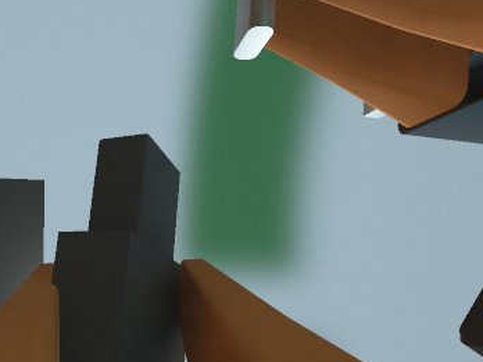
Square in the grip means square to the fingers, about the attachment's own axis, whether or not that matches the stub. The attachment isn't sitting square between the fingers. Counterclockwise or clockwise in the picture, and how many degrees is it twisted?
Counterclockwise, 28°
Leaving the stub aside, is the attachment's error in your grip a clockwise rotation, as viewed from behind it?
No
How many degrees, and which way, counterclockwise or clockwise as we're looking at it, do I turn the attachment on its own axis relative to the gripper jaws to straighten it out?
28 degrees clockwise
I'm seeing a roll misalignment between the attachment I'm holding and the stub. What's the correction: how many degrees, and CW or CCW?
29° CW
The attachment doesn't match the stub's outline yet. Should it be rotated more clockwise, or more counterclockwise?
It should be rotated more clockwise.
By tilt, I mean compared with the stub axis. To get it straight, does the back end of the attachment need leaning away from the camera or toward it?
Away from the camera
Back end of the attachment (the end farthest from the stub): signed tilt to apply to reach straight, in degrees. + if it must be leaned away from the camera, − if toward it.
9°
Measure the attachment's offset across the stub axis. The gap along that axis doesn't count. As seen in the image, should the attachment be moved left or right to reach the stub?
Right
